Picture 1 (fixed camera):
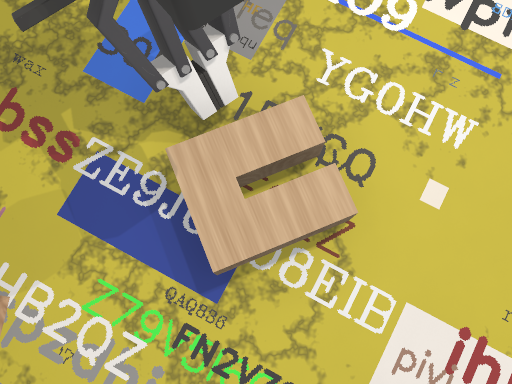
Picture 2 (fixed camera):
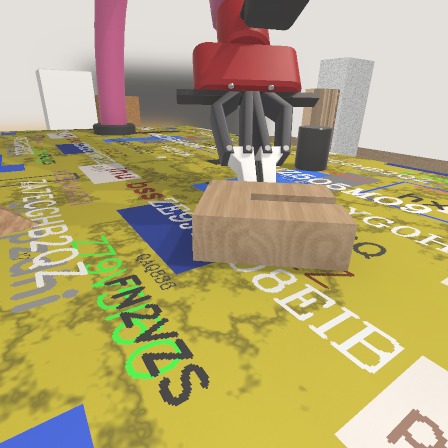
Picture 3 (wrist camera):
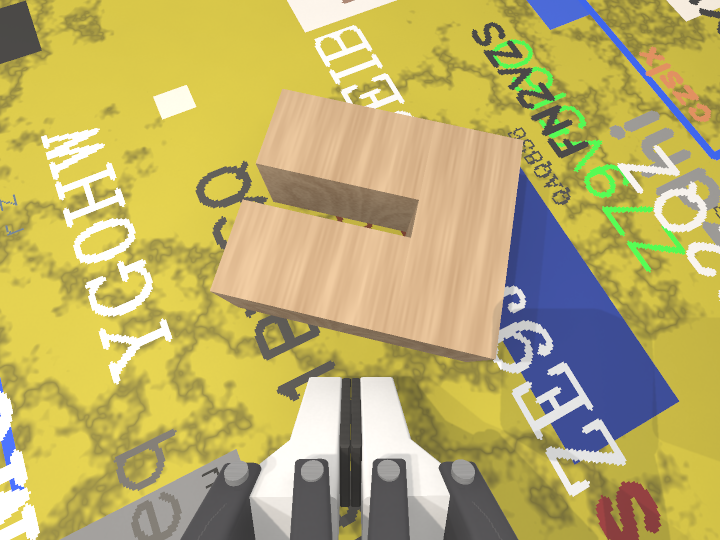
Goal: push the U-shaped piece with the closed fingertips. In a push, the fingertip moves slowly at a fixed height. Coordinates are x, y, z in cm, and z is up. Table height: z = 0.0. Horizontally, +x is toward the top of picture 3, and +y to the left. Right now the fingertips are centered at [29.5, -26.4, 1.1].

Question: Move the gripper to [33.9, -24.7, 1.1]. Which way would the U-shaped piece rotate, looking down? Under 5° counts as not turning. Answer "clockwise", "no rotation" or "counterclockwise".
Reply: clockwise

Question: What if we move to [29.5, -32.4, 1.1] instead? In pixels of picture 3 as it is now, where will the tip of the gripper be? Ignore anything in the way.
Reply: [550, 405]
